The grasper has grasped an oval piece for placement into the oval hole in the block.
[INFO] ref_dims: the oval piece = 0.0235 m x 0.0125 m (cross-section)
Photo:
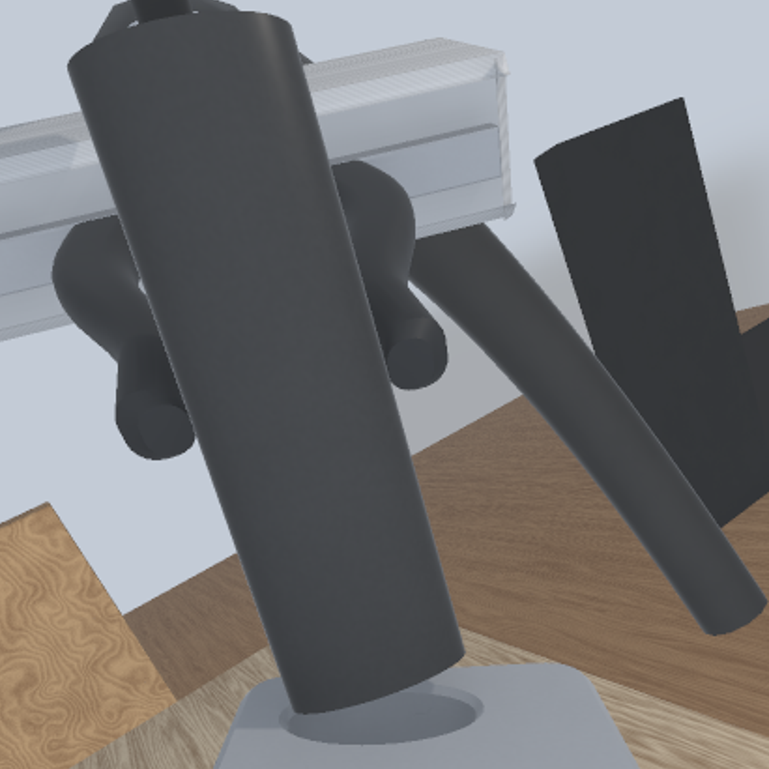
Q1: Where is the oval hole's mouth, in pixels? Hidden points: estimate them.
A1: (382, 711)
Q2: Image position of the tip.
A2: (380, 678)
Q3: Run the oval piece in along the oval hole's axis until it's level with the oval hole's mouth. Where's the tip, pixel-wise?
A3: (381, 700)
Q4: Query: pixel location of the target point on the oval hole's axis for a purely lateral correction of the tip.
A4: (380, 688)
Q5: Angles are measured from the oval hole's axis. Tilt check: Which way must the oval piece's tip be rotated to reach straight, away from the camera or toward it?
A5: The tip must be rotated 6.6° away from the camera.
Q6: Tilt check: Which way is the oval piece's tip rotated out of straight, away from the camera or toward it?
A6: The tip is rotated 6.6° toward the camera.
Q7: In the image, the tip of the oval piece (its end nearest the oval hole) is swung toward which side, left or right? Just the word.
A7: right
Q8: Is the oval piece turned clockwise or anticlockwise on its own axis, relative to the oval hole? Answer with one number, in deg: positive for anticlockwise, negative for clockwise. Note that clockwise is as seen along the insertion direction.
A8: 11.3
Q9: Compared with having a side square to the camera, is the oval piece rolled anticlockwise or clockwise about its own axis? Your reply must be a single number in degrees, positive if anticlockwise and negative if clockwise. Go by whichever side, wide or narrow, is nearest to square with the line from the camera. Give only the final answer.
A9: 2.7
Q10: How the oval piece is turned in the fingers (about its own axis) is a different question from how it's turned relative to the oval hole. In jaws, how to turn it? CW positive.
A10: +1.7°
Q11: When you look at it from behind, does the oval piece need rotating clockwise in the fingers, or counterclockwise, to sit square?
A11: clockwise
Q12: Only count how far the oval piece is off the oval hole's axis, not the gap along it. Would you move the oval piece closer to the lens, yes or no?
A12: Yes
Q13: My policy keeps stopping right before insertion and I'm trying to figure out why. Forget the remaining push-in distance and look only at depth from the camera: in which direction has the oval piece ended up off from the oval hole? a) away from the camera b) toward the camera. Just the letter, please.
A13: a
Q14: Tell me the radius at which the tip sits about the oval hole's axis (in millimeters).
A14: 3
